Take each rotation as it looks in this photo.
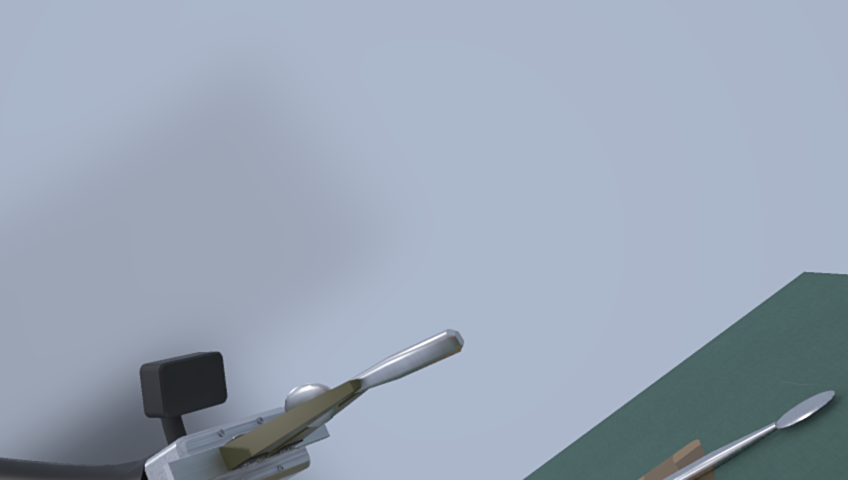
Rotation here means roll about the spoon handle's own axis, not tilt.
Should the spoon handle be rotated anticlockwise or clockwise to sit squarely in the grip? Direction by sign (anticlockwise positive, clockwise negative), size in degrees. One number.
-19
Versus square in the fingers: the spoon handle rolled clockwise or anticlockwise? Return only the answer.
Anticlockwise
